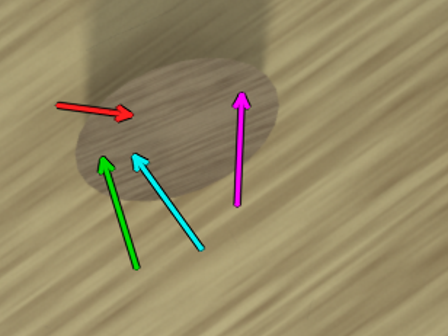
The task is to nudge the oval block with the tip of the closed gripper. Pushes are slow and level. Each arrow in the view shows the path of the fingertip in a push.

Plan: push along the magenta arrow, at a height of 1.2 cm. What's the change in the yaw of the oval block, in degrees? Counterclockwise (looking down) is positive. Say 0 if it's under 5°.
36
